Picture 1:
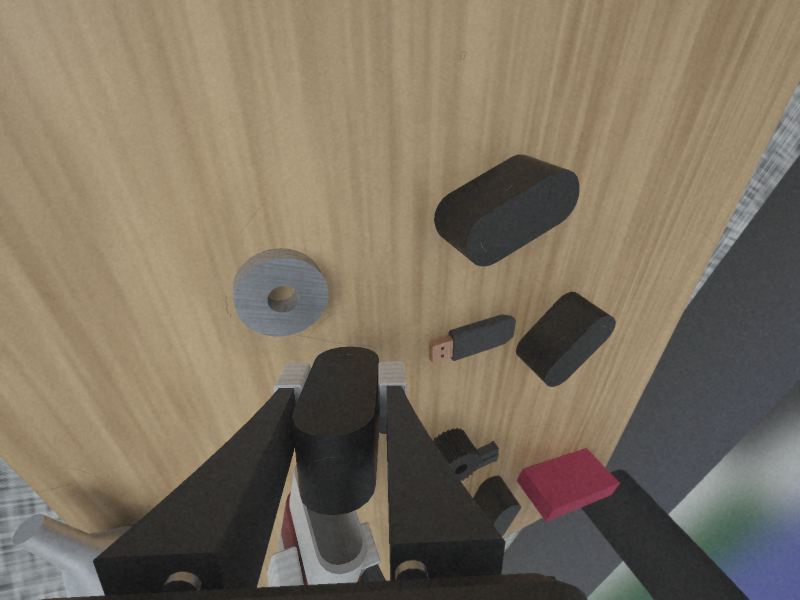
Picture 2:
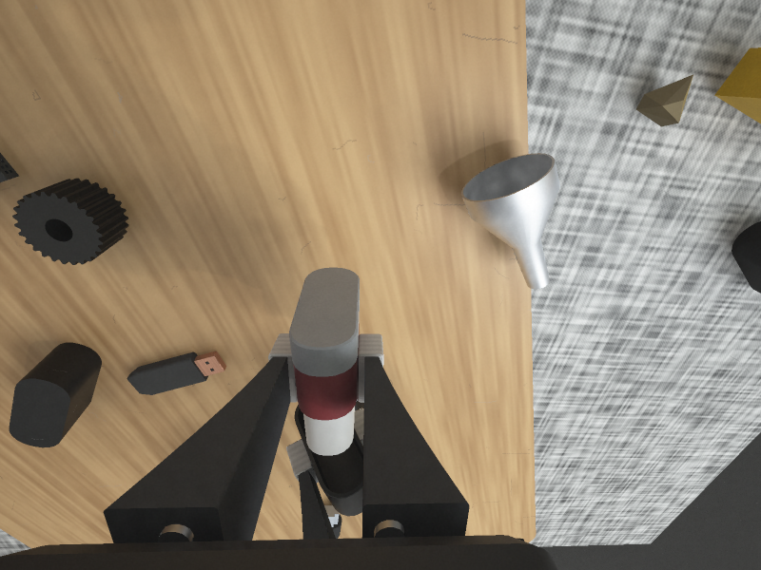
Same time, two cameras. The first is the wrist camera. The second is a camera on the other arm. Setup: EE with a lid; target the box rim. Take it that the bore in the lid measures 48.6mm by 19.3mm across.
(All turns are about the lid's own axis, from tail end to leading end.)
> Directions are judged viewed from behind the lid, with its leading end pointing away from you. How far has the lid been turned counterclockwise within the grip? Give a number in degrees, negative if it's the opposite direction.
-2

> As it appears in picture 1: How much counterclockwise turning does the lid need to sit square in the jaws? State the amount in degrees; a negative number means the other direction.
2
